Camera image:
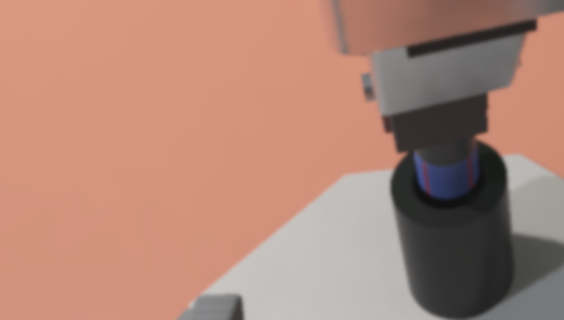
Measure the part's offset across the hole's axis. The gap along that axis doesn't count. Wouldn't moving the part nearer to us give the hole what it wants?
Yes
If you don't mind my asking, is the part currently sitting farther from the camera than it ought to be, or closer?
farther
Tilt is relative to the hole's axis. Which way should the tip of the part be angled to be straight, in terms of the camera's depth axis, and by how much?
Toward the camera, 5°
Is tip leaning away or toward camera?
away
